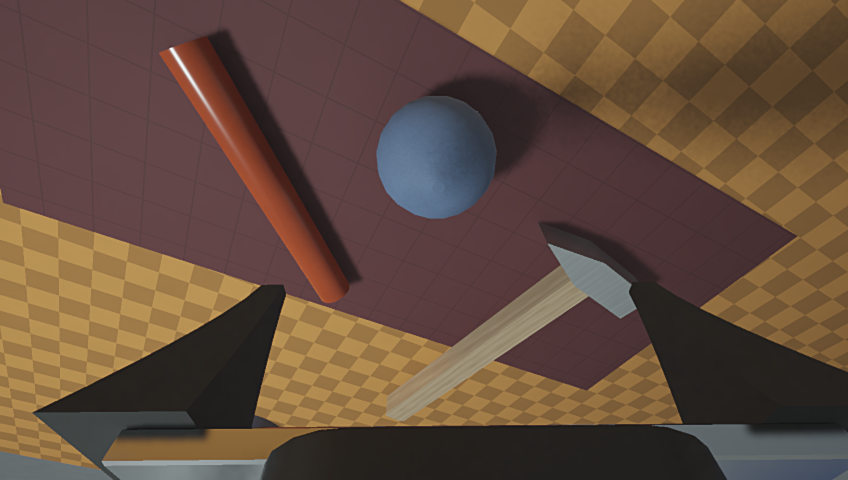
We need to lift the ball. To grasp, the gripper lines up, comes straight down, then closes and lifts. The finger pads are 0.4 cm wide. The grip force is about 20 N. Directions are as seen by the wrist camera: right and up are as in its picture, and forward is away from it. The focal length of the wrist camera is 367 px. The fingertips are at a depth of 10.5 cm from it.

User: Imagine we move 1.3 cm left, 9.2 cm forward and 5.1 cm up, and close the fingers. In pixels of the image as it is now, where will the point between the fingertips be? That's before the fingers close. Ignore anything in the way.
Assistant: (418, 170)

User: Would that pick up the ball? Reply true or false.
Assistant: true
